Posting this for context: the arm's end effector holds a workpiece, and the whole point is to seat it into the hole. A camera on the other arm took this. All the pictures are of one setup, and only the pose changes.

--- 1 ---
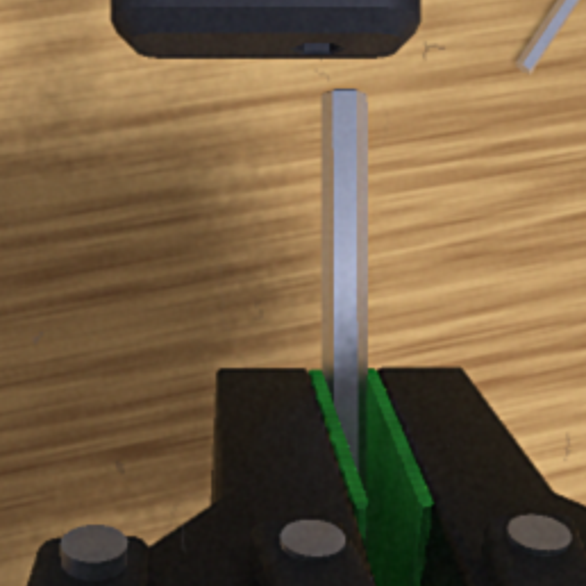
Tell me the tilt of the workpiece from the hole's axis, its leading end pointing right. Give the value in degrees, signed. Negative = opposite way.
0
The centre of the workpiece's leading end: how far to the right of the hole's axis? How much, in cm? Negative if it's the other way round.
0.24
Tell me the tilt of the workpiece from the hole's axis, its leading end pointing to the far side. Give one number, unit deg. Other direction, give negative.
0
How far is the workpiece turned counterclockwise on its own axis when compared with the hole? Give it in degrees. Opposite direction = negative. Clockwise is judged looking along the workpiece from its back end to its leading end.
1
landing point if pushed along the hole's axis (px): (344, 49)
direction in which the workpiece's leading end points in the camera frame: [0.00, -1.00, -0.03]
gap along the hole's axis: 0.39 cm

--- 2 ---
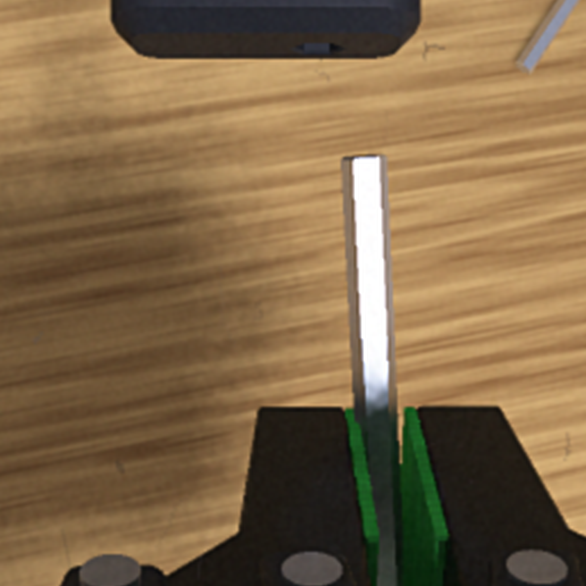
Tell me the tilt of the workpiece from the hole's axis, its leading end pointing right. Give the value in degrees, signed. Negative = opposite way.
-3
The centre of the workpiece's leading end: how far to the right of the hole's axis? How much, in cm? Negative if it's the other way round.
0.41
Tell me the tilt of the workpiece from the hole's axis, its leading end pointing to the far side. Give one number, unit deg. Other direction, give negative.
-12
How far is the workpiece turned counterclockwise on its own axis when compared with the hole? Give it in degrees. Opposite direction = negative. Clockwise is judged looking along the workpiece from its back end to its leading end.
-1
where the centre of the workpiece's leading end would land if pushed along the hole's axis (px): (363, 48)
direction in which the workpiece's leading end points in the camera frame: [-0.06, -0.97, -0.24]
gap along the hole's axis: 0.97 cm

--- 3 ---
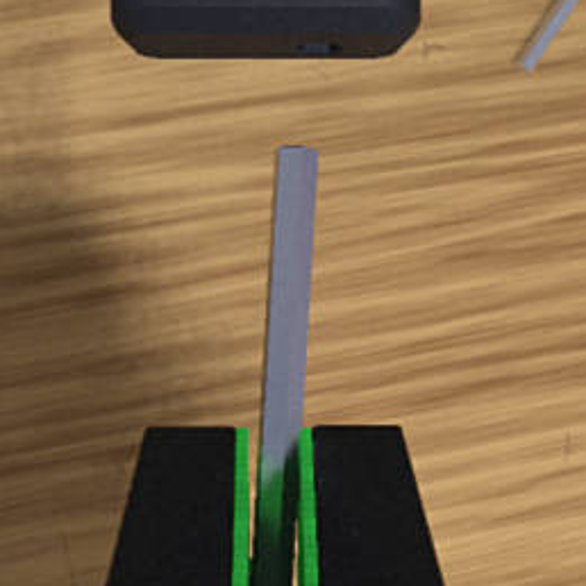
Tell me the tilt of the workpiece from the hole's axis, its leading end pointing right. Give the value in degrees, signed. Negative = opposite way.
4
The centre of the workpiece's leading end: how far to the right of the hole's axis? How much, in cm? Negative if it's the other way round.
-0.20
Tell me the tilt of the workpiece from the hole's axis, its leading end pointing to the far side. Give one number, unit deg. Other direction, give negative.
-1
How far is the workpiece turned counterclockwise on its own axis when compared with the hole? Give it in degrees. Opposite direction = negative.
17
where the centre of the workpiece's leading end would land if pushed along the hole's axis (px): (296, 52)
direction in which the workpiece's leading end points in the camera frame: [0.06, -1.00, -0.06]
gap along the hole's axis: 0.87 cm

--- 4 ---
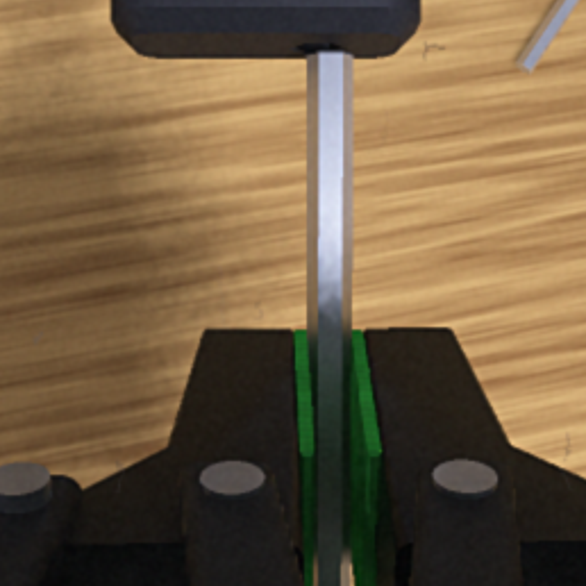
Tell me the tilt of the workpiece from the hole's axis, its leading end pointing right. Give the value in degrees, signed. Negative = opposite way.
0
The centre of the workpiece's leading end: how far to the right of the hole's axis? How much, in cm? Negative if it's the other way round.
0.11
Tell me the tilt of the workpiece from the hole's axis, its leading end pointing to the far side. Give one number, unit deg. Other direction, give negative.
-5
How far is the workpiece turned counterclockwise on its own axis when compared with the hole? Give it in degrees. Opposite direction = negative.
0
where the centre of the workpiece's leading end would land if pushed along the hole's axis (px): (329, 43)
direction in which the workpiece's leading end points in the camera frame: [0.00, -0.99, -0.12]
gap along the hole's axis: 0.09 cm

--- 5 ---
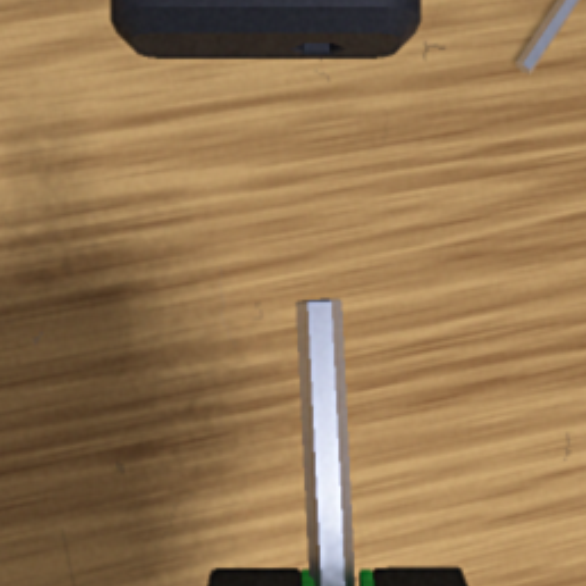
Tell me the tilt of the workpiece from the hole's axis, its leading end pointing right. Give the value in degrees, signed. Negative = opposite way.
-3
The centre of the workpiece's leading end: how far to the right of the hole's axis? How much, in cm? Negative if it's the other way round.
0.00
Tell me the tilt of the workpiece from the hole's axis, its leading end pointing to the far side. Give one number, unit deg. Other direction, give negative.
-1
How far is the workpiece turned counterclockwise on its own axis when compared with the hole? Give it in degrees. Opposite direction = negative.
0
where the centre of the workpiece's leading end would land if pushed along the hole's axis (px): (318, 49)
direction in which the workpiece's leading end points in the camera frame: [-0.05, -1.00, -0.05]
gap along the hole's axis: 2.28 cm

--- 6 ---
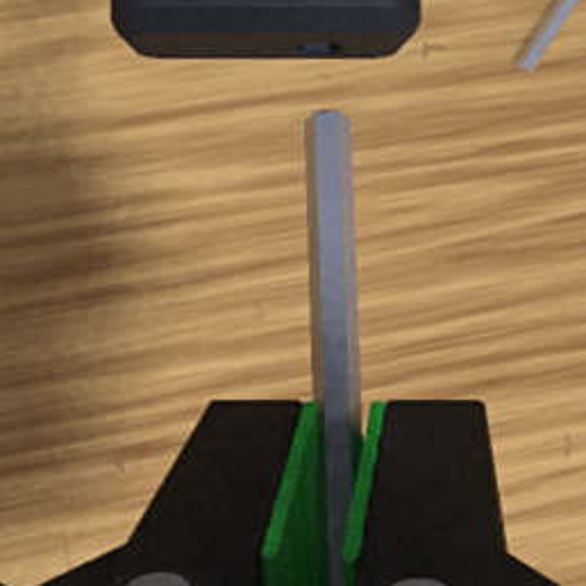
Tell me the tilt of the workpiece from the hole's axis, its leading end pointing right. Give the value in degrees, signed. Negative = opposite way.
-2
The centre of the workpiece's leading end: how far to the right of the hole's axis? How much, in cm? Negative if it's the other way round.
0.08
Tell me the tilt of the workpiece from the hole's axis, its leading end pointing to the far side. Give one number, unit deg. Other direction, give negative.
13
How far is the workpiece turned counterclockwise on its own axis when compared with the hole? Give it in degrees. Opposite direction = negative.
4
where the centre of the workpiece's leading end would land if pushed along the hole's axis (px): (327, 46)
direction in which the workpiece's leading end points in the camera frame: [-0.03, -0.98, 0.19]
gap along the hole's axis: 0.64 cm

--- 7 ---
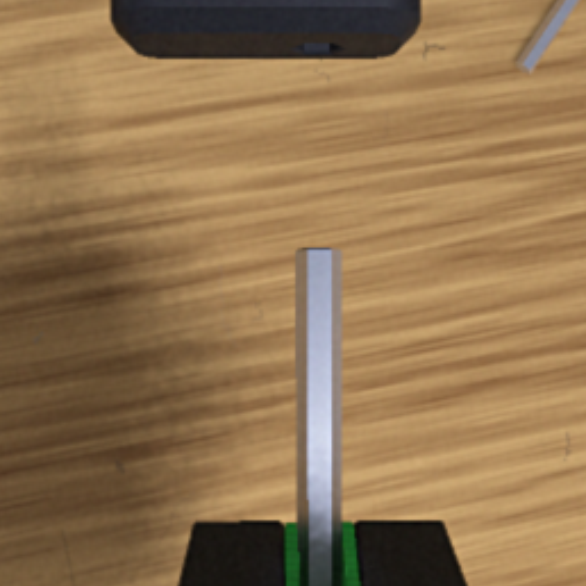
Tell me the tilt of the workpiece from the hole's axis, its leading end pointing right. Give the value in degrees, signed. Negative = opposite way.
0
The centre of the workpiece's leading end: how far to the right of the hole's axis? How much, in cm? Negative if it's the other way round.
0.00
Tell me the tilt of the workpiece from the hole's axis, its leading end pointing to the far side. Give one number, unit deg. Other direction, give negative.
0
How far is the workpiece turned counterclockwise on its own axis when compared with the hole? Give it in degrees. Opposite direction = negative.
0
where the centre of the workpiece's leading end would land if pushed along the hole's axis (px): (318, 49)
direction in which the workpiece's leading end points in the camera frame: [0.00, -1.00, -0.03]
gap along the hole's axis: 1.82 cm

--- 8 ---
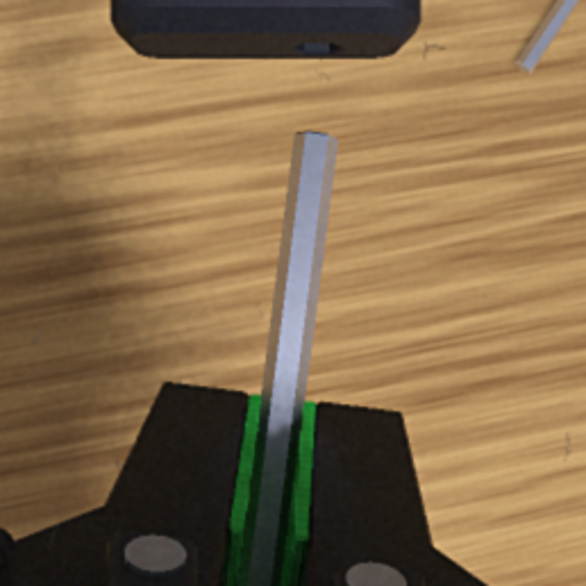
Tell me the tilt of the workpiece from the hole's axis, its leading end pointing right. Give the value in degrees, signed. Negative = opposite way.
8
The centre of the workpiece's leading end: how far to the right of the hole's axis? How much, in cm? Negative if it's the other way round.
-0.01
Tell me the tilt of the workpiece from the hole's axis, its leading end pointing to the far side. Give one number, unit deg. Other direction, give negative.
0
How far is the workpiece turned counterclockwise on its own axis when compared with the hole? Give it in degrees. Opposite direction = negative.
0
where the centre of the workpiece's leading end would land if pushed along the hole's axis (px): (316, 60)
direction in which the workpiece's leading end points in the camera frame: [0.13, -0.99, -0.04]
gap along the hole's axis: 0.70 cm
